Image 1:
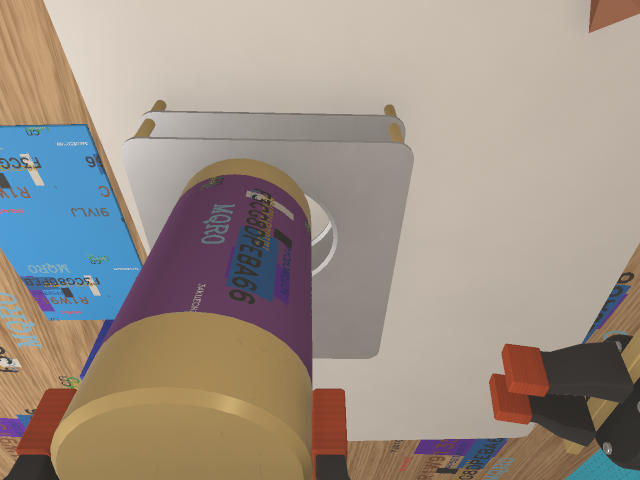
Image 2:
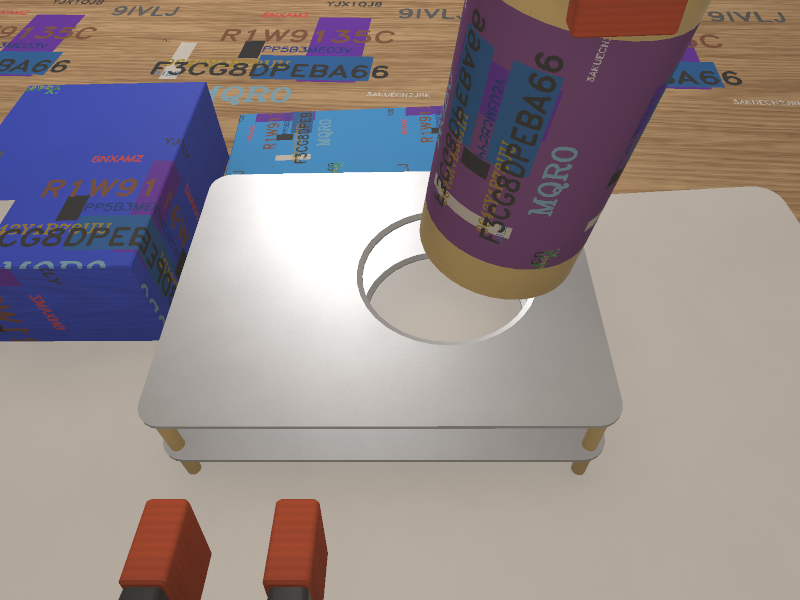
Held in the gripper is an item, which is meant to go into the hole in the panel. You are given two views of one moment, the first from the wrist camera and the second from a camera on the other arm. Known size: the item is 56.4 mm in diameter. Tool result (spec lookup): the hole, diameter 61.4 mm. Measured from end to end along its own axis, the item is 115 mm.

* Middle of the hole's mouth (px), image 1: (268, 238)
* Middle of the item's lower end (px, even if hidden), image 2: (495, 241)
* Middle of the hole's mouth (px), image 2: (446, 271)
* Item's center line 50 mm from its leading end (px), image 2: (536, 125)
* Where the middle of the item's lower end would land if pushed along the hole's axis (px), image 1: (247, 208)
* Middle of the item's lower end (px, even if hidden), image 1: (246, 217)
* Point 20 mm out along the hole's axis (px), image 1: (264, 268)
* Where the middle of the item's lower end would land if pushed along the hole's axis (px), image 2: (494, 254)
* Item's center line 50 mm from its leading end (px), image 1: (228, 291)
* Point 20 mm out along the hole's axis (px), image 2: (448, 231)
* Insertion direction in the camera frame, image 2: [0.03, 0.63, 0.77]

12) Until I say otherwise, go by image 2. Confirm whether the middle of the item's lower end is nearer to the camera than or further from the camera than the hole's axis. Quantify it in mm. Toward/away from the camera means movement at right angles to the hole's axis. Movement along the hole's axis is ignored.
Further, 10.1 mm

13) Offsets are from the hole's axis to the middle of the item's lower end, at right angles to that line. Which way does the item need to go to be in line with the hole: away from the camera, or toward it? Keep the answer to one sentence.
It needs to go toward the camera.
